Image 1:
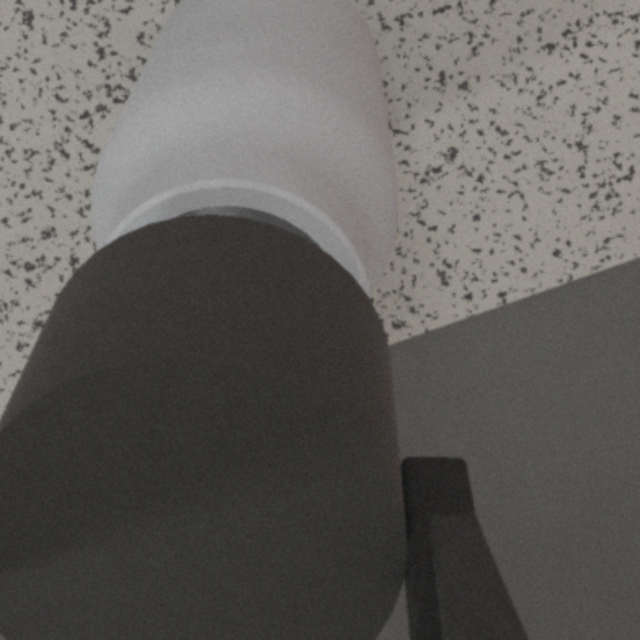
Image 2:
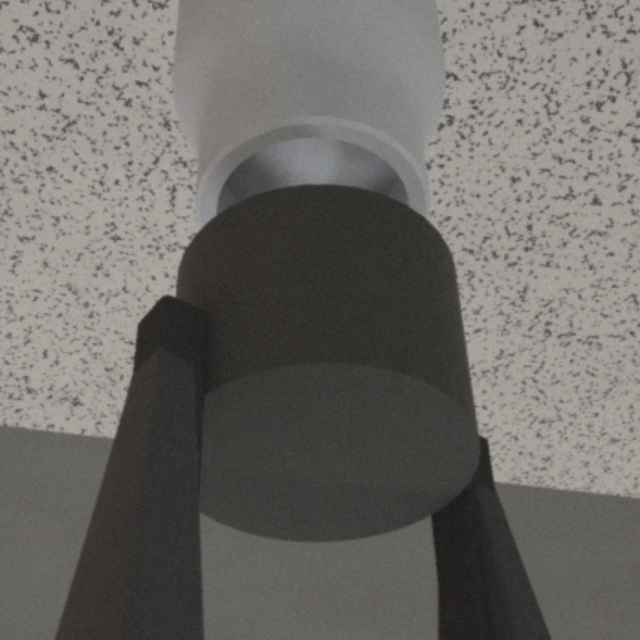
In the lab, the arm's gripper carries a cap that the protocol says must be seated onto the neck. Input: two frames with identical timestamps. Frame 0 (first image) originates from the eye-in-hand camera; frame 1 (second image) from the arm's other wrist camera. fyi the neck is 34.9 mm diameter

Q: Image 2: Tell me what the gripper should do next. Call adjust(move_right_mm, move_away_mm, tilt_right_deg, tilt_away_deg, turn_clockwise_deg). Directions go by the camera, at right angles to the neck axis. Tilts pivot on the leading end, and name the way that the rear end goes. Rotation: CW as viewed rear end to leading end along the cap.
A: adjust(-0.1, -0.4, 0, 0, 0)
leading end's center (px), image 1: [216, 374]
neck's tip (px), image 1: [229, 312]
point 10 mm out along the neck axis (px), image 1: [223, 354]
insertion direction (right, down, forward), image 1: [0.00, -0.36, 0.93]
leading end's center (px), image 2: [316, 289]
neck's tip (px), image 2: [312, 215]
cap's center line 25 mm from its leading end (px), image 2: [321, 433]
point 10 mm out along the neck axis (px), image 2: [314, 263]
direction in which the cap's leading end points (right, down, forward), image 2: [-0.01, -0.80, 0.60]
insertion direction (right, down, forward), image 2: [-0.01, -0.80, 0.60]
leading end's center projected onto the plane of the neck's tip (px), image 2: [313, 217]
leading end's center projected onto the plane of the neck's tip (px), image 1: [226, 311]
